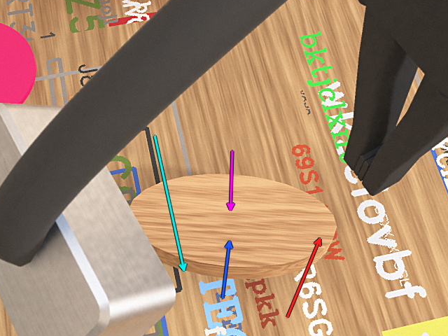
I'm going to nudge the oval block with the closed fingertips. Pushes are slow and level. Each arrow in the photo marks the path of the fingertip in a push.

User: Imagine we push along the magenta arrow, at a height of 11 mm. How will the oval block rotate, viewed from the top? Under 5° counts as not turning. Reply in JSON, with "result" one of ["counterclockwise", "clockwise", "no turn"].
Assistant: {"result": "no turn"}
